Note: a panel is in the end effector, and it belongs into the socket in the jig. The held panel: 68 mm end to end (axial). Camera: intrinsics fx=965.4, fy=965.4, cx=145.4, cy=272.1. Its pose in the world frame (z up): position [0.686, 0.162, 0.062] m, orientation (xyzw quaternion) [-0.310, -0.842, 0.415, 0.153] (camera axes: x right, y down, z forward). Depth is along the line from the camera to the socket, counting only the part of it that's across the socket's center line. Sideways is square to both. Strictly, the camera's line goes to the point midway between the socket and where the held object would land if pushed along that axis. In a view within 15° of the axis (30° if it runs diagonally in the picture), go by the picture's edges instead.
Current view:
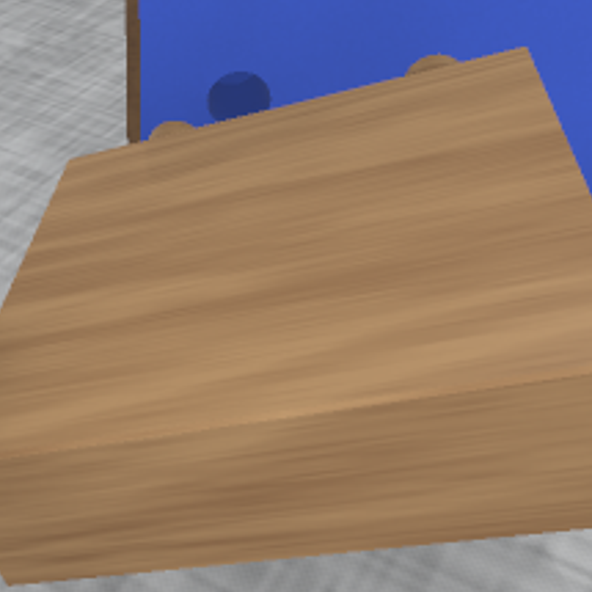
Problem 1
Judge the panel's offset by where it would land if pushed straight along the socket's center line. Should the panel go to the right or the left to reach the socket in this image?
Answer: The right
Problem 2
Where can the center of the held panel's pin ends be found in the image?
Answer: (300, 114)
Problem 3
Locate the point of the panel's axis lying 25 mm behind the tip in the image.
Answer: (294, 210)
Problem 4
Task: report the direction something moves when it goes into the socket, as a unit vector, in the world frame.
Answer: [-0.65, -0.76, 0.00]
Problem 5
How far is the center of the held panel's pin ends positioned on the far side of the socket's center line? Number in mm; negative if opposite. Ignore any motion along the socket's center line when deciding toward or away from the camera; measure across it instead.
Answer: -3.8
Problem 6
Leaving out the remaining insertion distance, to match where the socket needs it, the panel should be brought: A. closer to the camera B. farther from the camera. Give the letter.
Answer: B
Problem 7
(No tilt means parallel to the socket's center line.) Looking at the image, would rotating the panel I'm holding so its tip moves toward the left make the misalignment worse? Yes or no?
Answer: No
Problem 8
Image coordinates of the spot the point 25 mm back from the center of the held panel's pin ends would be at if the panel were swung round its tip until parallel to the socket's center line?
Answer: (327, 219)
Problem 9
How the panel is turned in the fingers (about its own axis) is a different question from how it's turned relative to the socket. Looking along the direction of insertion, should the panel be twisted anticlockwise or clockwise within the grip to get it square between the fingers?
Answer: clockwise
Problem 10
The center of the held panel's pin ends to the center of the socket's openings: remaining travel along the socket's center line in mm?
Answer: 4.3 mm
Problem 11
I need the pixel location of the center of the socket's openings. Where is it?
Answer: (366, 100)
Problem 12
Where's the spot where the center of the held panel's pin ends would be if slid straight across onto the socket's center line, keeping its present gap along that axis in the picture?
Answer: (372, 115)
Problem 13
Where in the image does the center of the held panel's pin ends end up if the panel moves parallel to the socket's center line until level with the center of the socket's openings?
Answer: (296, 99)
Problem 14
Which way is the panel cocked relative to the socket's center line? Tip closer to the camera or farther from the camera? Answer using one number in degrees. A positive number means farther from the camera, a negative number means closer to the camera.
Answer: +6
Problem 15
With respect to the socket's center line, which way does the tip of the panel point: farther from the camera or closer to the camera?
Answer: farther
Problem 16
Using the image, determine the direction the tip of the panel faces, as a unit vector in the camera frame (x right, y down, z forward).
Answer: [0.15, -0.57, 0.81]
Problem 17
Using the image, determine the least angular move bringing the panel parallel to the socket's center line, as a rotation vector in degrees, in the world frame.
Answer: [-2, 2, 9]
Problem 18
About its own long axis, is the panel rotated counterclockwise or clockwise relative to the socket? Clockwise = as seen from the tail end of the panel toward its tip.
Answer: counterclockwise
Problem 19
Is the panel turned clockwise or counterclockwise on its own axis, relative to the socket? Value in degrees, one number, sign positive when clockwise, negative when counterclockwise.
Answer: -20
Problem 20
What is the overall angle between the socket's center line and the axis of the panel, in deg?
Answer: 9
